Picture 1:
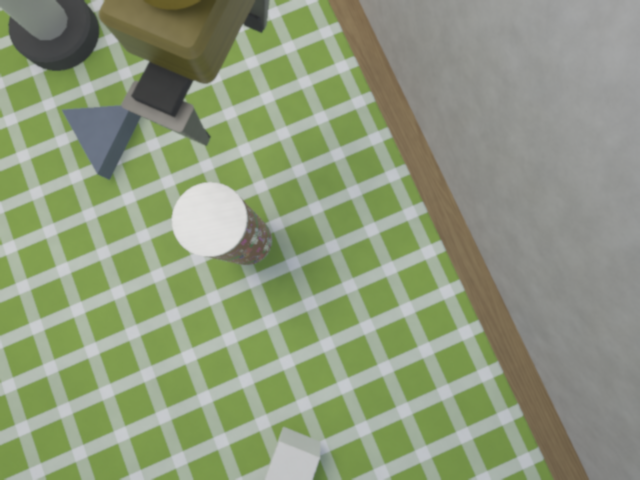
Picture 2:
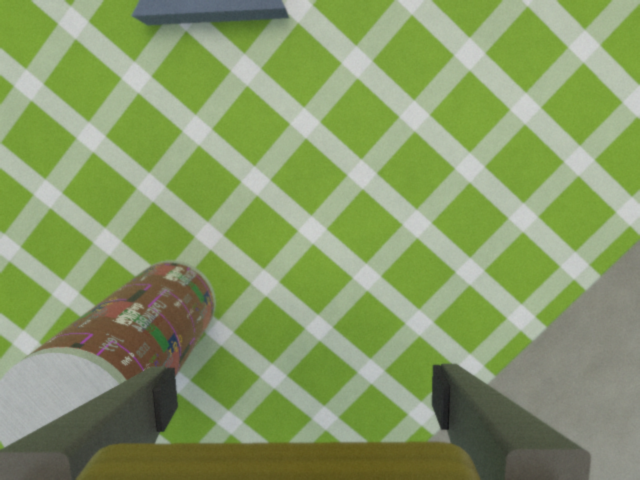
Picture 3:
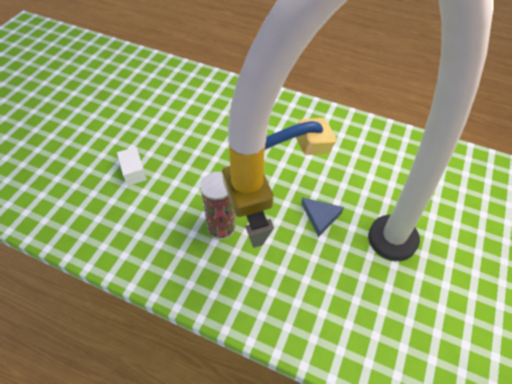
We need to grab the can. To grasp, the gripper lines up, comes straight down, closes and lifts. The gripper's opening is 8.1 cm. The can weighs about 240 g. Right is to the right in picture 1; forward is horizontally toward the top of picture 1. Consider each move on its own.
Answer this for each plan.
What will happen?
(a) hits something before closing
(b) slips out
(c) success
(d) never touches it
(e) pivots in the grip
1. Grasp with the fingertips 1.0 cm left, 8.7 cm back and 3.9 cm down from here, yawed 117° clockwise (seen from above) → c
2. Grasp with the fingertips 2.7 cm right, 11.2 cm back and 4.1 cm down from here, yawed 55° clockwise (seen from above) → a
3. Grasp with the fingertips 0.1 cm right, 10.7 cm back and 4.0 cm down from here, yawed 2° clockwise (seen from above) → b
